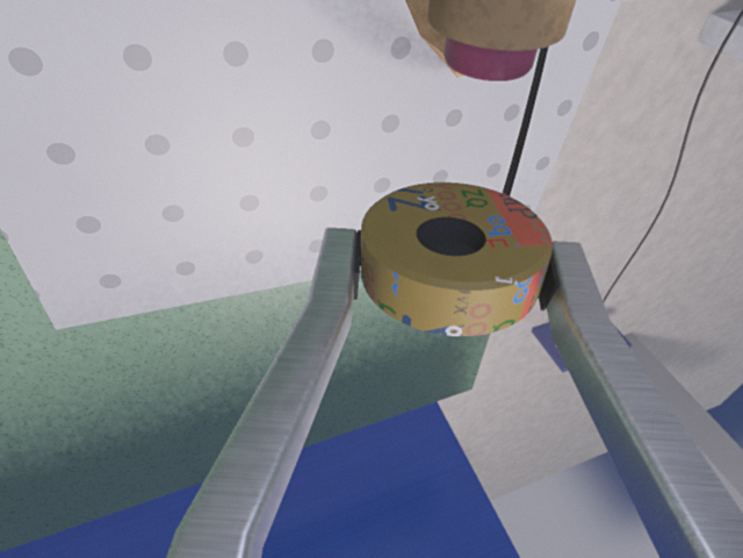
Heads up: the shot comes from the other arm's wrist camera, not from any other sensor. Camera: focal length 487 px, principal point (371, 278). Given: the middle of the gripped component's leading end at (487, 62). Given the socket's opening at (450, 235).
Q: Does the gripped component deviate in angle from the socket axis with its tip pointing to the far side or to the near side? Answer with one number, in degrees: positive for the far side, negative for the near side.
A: 7
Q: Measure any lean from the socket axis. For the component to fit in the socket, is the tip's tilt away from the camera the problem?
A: Yes
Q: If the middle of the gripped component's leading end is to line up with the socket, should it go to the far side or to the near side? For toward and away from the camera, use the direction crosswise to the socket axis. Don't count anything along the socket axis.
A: far side
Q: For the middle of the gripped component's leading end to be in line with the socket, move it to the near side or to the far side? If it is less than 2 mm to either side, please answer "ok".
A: ok
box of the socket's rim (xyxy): [416, 216, 486, 256]
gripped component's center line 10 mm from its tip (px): (498, 7)
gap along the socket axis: 42 mm
